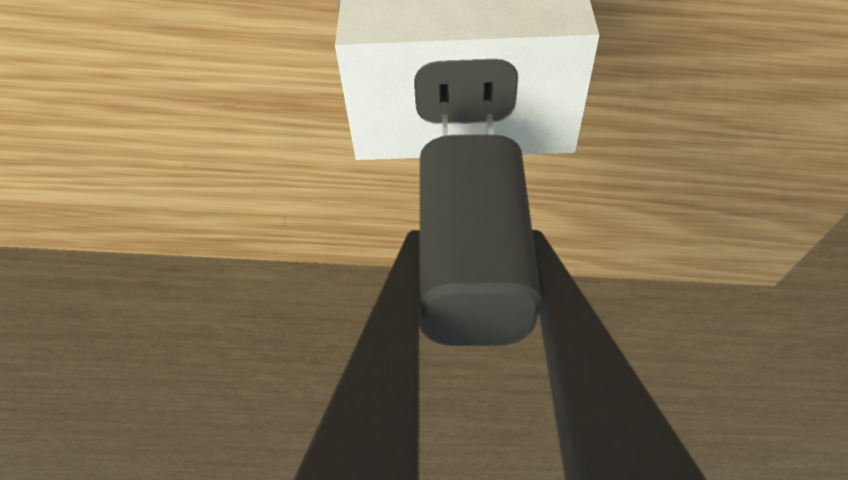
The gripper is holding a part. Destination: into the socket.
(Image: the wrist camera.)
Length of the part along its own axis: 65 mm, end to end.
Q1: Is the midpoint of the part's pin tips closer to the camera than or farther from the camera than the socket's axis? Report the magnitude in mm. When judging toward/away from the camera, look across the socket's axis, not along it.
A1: 3.8 mm farther

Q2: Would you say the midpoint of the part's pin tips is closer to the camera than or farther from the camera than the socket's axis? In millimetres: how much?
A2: 3.8 mm farther

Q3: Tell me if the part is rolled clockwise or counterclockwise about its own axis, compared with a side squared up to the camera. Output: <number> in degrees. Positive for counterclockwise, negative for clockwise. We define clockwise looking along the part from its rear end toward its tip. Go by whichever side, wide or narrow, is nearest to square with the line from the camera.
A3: -6

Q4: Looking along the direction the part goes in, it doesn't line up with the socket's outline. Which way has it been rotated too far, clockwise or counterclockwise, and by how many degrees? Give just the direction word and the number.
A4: clockwise 2

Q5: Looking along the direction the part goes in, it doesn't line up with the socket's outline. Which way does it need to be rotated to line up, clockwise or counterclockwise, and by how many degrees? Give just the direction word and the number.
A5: counterclockwise 2

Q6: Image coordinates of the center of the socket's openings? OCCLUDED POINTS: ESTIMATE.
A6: [465, 93]

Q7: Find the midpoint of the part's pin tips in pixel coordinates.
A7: [466, 121]

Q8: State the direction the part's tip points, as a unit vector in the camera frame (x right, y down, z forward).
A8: [0.00, -0.80, 0.60]

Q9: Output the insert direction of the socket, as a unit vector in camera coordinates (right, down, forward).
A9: [0.00, -0.80, 0.60]

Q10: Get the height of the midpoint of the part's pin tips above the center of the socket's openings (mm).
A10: 7.6

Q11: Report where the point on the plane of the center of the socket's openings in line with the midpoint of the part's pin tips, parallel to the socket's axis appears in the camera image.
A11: [465, 103]
